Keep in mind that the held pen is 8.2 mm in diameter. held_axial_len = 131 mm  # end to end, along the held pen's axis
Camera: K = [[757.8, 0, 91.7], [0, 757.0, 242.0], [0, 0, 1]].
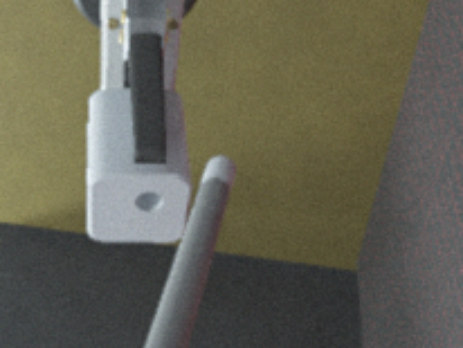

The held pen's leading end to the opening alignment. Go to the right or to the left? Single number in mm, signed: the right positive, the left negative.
-22.9
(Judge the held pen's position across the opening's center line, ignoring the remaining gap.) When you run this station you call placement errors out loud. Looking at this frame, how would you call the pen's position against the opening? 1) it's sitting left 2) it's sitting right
2
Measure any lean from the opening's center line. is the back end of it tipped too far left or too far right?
left
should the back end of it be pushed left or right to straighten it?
right
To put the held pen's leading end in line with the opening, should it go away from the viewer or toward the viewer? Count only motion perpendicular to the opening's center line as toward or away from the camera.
away
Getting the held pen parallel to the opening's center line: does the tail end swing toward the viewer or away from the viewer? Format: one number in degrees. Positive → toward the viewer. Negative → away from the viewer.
-14.4
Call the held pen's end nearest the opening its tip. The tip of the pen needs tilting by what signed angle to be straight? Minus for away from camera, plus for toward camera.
+14.4°
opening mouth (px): (148, 202)
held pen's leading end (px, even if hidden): (222, 167)
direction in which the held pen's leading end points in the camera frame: [0.28, -0.56, 0.78]
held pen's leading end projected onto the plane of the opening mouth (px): (218, 142)
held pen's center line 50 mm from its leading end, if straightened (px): (243, 307)
